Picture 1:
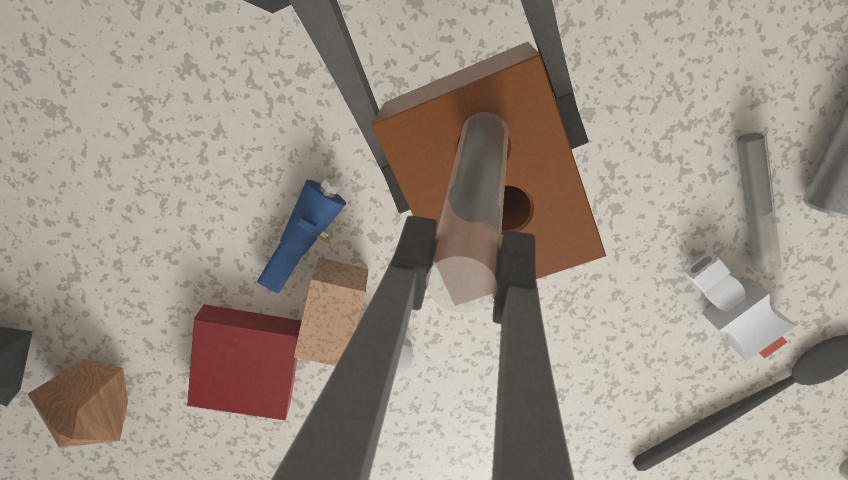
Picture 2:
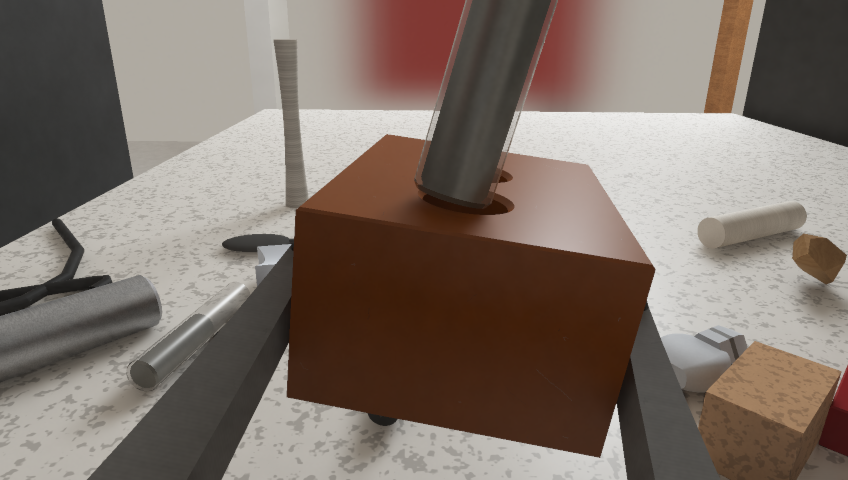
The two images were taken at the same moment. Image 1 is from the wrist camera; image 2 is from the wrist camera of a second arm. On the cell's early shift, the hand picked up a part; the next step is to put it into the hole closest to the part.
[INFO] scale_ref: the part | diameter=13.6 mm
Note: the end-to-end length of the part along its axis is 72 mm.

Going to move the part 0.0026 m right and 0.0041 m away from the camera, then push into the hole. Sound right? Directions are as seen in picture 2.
Not yet. Tilt the part's rear end 8° left and 6° toward the camera, pivoting on its tip. Then make that move, and guide it straight in.
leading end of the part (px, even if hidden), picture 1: x=485, y=132
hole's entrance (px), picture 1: x=482, y=147
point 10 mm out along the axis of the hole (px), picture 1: x=483, y=157
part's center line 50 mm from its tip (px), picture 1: x=470, y=223
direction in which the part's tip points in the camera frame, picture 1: [0.15, -0.56, 0.82]
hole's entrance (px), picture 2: x=466, y=198
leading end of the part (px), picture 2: x=451, y=196
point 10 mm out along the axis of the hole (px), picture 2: x=474, y=142
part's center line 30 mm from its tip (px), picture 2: x=507, y=13
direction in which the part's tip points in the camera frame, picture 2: [-0.28, 0.93, 0.25]
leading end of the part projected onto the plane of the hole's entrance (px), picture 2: x=450, y=203
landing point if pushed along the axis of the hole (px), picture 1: x=485, y=131
